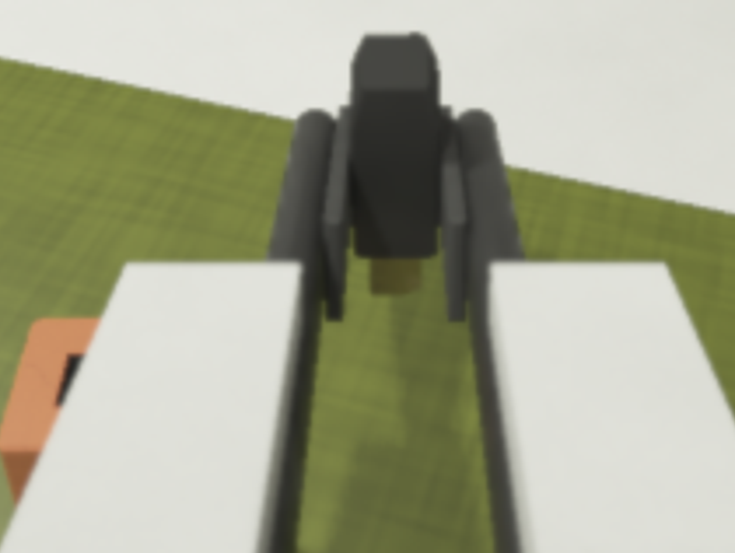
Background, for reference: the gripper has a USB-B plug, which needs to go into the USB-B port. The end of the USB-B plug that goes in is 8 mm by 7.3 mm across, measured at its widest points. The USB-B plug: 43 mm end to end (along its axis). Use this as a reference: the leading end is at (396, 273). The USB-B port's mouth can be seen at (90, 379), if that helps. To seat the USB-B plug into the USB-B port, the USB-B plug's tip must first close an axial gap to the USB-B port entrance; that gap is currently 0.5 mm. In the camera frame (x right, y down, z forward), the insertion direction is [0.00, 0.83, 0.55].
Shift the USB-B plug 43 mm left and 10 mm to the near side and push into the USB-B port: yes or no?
No. Swing the USB-B plug's upper end 5 deg to the far side, pivoting on its leading end. Then make that move, and slide it straight in.

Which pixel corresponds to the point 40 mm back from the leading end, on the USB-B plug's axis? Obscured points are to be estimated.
(394, 74)

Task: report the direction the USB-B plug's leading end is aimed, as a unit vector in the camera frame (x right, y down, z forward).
[0.00, 0.78, 0.63]

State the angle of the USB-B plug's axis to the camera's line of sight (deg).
36 deg

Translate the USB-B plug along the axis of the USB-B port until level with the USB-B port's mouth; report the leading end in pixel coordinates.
(396, 275)

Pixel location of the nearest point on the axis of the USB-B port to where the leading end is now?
(89, 377)
